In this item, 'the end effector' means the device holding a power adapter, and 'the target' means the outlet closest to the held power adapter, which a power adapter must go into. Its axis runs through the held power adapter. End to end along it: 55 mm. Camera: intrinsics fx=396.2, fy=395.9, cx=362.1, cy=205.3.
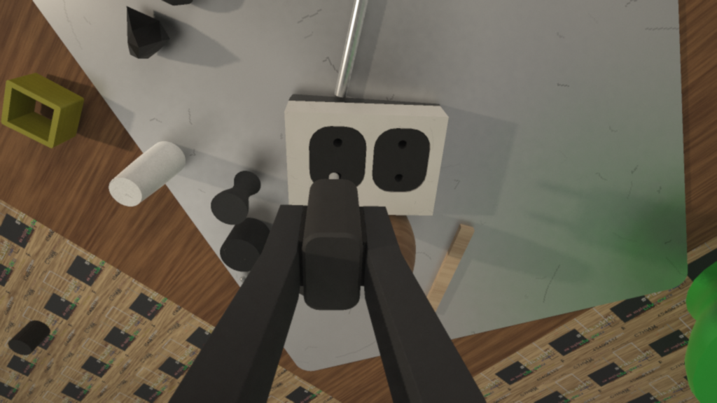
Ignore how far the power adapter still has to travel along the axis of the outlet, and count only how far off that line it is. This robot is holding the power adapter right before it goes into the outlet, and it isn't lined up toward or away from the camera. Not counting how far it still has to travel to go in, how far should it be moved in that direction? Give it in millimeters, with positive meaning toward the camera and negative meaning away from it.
+3.5 mm
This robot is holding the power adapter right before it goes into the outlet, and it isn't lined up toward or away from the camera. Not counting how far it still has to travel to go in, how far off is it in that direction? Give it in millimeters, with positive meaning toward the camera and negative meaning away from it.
-3.5 mm
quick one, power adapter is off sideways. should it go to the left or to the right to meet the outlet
to the right
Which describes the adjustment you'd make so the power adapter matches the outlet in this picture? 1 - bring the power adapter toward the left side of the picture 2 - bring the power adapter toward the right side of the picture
2
